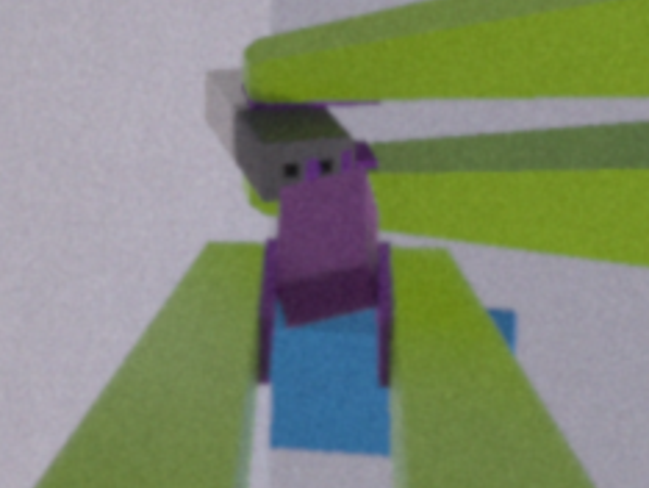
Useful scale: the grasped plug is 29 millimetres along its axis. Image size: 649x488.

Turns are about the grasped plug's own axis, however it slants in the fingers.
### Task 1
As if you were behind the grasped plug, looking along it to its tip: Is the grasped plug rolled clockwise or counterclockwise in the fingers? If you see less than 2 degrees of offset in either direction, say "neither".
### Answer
Counterclockwise
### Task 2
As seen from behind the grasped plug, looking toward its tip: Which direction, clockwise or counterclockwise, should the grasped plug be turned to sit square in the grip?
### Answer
Clockwise
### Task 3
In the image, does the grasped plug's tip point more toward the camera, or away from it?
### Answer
Away
